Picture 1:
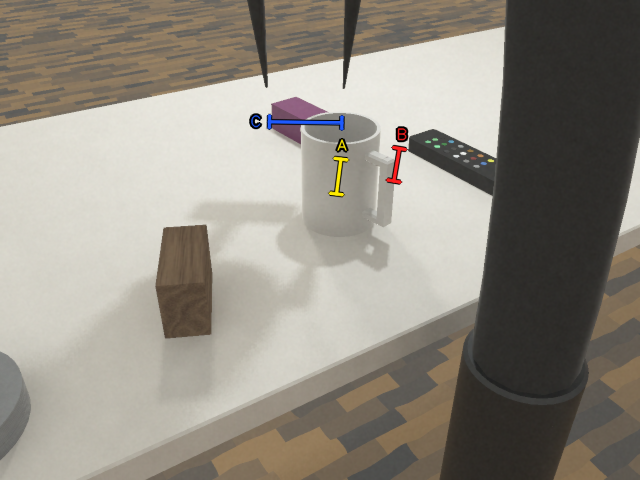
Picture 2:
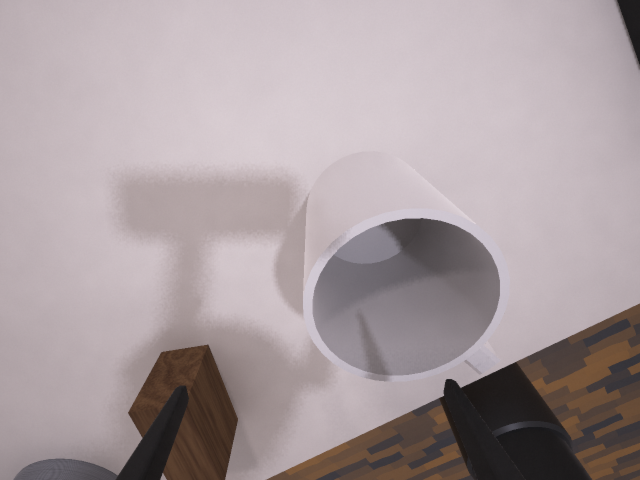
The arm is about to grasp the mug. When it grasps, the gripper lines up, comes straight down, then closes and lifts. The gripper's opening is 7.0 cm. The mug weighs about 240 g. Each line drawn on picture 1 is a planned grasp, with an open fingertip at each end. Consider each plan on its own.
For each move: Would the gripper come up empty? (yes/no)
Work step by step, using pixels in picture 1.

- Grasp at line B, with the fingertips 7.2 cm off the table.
Open fingertips: (393, 181) and (399, 148)
Way in: clear.
The fingers overlap it by 1.7 cm from their tips.
They meet a corner or a slope.
That's too steep for friction to hold.
Answer: yes

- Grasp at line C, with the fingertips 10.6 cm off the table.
Open fingertips: (269, 121) and (341, 122)
Way in: clear.
Between the pads: nothing. They close 0.4 cm short of it.
Answer: yes
